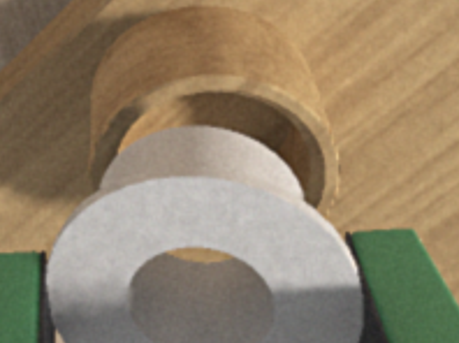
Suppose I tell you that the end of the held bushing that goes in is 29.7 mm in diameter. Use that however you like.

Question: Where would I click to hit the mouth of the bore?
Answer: [213, 179]
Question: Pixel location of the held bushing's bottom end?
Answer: [200, 211]
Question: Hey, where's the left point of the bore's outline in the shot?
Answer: [117, 187]
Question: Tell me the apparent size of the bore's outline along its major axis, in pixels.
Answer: 196
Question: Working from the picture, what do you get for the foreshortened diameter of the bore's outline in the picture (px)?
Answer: 151
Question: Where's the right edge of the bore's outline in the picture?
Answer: [312, 170]
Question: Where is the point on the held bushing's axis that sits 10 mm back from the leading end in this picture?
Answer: [199, 260]
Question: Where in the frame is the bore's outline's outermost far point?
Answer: [223, 251]
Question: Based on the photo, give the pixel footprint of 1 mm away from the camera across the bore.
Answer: 5.0
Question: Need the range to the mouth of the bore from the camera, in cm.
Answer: 16.2 cm
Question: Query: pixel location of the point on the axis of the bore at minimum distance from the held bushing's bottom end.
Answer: [222, 237]
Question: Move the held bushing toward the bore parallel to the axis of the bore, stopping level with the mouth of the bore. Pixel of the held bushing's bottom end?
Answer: [192, 154]
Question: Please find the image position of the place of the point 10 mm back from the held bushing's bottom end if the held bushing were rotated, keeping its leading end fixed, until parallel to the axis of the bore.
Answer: [206, 264]
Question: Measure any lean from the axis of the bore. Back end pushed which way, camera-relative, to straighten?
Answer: Away from the camera.
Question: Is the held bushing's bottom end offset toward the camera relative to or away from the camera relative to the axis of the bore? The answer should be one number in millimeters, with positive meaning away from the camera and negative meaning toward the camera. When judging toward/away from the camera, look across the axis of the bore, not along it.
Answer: -5.2
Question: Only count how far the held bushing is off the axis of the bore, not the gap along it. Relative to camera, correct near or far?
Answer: Far
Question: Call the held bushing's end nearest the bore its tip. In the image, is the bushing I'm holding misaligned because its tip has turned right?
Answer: Yes
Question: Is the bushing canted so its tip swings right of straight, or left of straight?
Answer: Right
